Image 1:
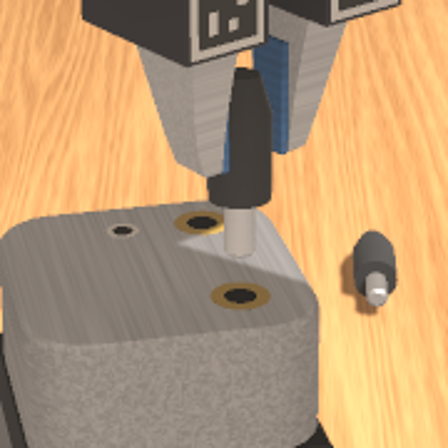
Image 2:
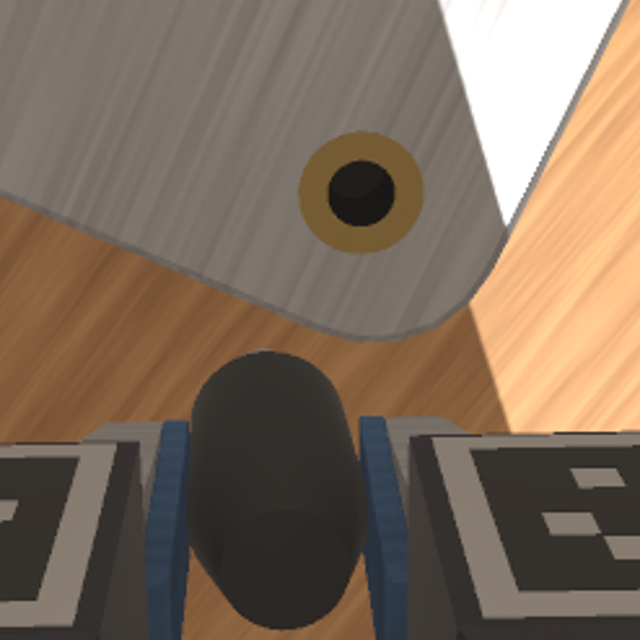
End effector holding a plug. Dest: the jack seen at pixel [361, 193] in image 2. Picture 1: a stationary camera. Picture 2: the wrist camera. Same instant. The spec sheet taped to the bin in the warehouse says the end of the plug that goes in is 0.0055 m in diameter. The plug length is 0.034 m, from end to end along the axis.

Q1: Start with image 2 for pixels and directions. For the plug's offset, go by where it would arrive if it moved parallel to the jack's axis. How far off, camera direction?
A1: 10.3 mm too far from the camera.
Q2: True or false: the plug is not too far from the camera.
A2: False
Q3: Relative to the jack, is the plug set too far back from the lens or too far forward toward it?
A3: Too far back from the lens, 10.3 mm.
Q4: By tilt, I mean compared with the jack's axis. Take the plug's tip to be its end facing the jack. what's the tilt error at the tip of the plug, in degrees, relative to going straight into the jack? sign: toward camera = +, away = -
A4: -2.7°
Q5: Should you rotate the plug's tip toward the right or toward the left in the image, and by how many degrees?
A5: Toward the right, 2.6°
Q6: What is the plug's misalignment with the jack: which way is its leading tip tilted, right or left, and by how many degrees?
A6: Left, 2.6 degrees
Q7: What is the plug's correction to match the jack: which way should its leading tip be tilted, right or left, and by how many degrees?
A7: Right, 2.6 degrees
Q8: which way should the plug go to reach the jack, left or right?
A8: right
